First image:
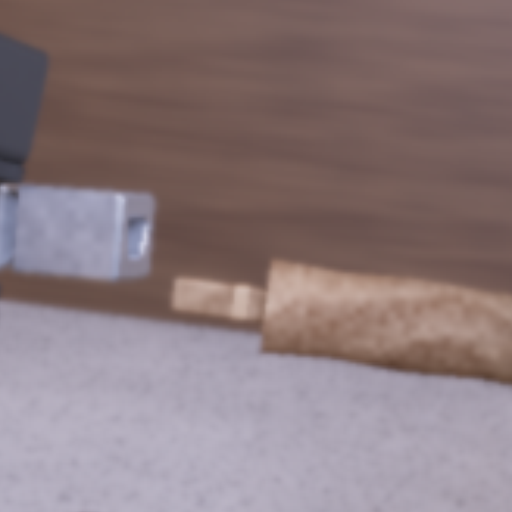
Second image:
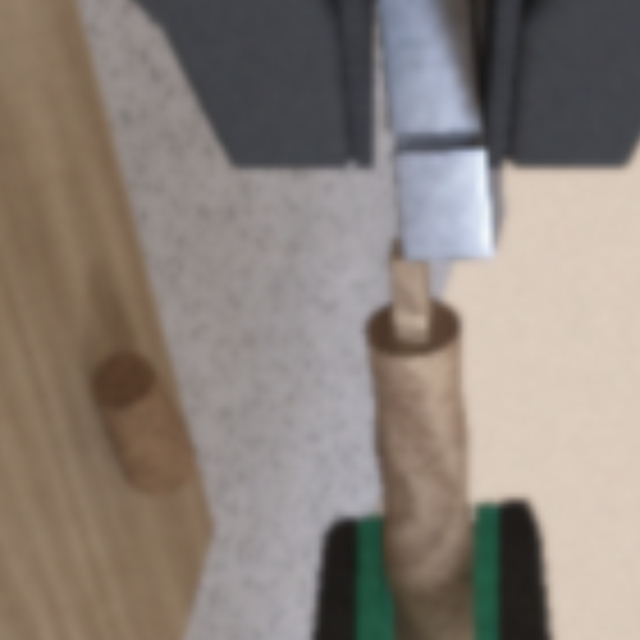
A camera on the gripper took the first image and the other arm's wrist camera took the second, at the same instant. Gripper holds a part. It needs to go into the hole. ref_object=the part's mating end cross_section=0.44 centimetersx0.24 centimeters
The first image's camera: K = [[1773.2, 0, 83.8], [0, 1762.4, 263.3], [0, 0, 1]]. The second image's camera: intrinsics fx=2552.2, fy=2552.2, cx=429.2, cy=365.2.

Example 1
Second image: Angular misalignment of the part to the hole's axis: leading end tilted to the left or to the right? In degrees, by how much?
1 deg right
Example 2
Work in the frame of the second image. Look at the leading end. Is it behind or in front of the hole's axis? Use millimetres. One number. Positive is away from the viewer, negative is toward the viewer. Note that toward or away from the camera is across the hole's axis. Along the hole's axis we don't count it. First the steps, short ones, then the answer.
The second image: leading end at [407, 247], hole at [454, 240]
The first image: leading end at [175, 293], hole at [136, 237]
Let g be the gap along the axis, d the offset away from the second image's camera, and s the offset to the right in the second image
s ≈ -3.4 mm
In the second image it looks 0.2 mm out along the axis: 0.94 g - 0.35 d = 0.2
In the first image it looks 3.2 mm out along the axis: 0.96 g + 0.29 d + 0.04 s = 3.2
Solving: g = 2.0 mm, d = 4.8 mm
So: 4.8
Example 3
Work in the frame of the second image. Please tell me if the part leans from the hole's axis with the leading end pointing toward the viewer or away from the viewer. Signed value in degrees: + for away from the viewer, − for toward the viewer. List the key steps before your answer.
Leading end at [407, 247]
30 mm back along its center line: [431, 569]
If it were straight, that would be at [443, 615]
The difference has a component of 39.3 px away from the viewer
At about 6.13 px/mm, that's 39.3 / 6.13 = 6.4 mm
Its tail end leans asin(6.4 / 30) = 12° that way, so its leading end points toward the viewer
So: -12
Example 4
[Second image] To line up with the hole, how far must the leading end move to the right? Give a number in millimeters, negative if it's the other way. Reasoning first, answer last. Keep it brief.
Leading end at [407, 247], hole at [454, 240]
Gap along the axis ≈ 2.0 mm
Pushed straight in, it lands at [404, 221]
Its miss has a component of 48.4 px to the left
Scale that way ≈ 14.22 px/mm
Offset = 48.4 / 14.22 = 3.4 mm
So: 3.4
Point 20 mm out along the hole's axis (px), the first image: [410, 260]
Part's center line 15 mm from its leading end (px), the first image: [375, 321]
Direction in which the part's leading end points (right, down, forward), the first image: [-0.98, -0.14, 0.11]
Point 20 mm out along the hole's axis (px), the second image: [478, 498]
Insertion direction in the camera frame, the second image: [-0.09, -0.92, -0.39]
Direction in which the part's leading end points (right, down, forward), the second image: [-0.06, -0.81, -0.58]
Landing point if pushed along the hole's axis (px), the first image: [149, 291]
